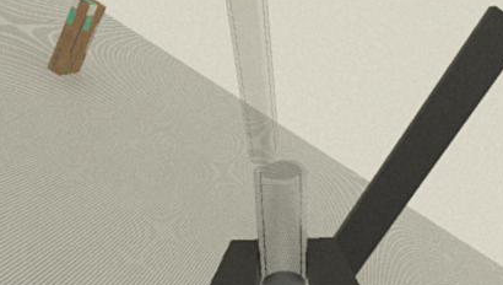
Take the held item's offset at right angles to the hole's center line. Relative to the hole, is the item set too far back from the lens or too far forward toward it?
Too far forward toward the lens, 12.0 mm.
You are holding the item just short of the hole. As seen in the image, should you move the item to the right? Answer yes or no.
Yes
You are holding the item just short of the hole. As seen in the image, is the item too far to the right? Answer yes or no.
No
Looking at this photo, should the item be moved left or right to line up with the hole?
It should be moved right.
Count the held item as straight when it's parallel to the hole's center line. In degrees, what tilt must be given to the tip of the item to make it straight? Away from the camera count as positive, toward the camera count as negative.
+2°
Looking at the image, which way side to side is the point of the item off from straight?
Right
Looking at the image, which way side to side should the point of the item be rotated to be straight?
Left
